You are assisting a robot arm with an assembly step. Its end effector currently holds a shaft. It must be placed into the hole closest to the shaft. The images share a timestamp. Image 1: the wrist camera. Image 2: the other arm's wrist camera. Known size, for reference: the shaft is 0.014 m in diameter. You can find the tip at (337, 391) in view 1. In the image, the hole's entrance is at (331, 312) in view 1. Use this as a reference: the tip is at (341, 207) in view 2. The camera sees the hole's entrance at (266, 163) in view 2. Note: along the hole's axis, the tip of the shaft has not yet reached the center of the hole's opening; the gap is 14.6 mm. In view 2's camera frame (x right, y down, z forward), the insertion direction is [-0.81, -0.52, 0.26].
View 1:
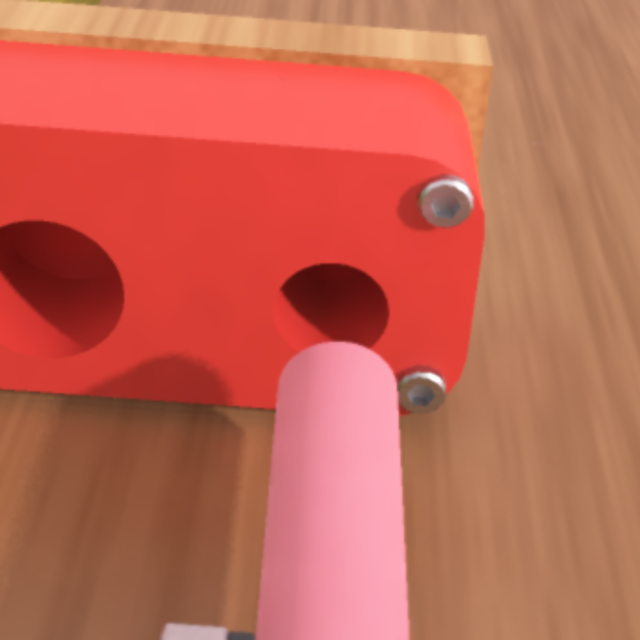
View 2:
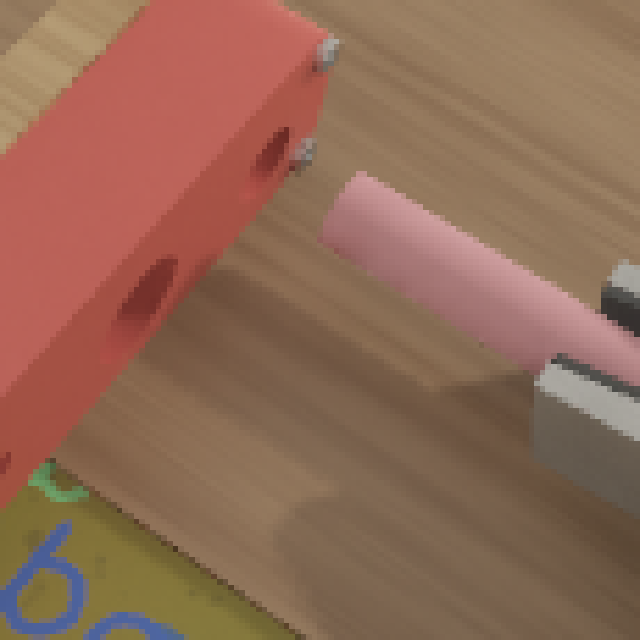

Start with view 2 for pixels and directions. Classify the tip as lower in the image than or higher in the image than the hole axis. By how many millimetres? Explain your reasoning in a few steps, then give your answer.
Tip at (341, 207), hole at (266, 163)
Gap along the axis ≈ 14.6 mm
Pushed straight in, it lands at (269, 163)
Its miss has a component of 1.6 px toward the top of the picture
Scale that way ≈ 5.9 px/mm
Offset = 1.6 / 5.9 = 0.3 mm
Answer: 0.3 mm higher
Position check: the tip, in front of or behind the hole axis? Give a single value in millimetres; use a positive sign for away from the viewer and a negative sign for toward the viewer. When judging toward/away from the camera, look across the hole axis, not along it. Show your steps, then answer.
View 2: tip at (341, 207), hole at (266, 163)
View 1: tip at (337, 391), hole at (331, 312)
Let g be the gap along the axis, d the offset away from view 2's camera, and s the offset downward in view 2
s ≈ -0.3 mm
In view 2 it looks 14.5 mm out along the axis: 0.97 g + 0.24 d = 14.5
In view 1 it looks 9.1 mm out along the axis: 0.56 g + 0.71 d + 0.43 s = 9.1
Solving: g = 14.6 mm, d = 1.5 mm
Answer: 1.5
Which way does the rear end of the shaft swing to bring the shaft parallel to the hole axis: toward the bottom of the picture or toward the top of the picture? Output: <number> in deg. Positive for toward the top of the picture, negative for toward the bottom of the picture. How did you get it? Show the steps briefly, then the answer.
Tip at (341, 207)
50 mm back along its center line: (601, 365)
If it were straight, that would be at (601, 366)
The difference has a component of 1.1 px toward the top of the picture
At about 6.19 px/mm, that's 1.1 / 6.19 = 0.2 mm
Its rear end leans asin(0.2 / 50) = 0° that way
Answer: 0
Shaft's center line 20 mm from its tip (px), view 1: (335, 509)
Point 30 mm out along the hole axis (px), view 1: (325, 470)
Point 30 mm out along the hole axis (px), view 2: (417, 255)
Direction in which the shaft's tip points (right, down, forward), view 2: [-0.82, -0.52, 0.26]
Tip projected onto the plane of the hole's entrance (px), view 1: (339, 321)
